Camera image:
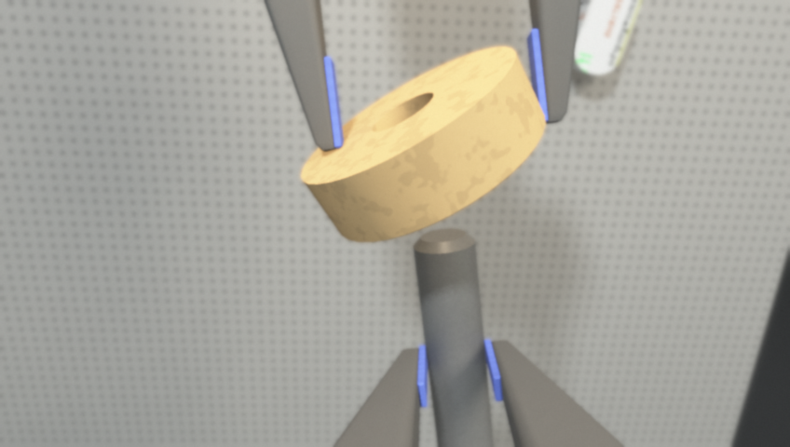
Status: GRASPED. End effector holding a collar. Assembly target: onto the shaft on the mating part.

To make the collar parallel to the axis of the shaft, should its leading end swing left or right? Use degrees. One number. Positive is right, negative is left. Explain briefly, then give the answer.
Leading end at [435, 169]
10 mm back along its center line: [412, 129]
If it were straight, that would be at [430, 121]
The difference has a component of 18.6 px left
At about 4.91 px/mm, that's 18.6 / 4.91 = 3.8 mm
Its tail end leans asin(3.8 / 10) = 22° that way, so its leading end points right
Answer: -22
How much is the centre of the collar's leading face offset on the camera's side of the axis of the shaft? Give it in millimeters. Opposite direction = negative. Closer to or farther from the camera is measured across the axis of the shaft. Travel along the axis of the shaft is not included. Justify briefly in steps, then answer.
Leading end at [435, 169], shaft at [443, 235]
Gap along the axis ≈ 14.5 mm
Pushed straight on, it lands at [442, 235]
Its miss has a component of 0.1 px away from the camera
Scale that way ≈ 1.33 px/mm
Offset = 0.1 / 1.33 = 0.1 mm
Answer: -0.1
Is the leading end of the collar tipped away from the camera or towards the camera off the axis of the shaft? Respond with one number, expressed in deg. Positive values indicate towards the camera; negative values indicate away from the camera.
-12
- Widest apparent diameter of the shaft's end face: 46 px
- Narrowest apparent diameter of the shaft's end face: 13 px
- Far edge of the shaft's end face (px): [442, 228]
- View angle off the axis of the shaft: 73°
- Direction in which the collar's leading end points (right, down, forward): [0.50, 0.78, 0.39]
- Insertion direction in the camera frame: [0.13, 0.96, 0.26]
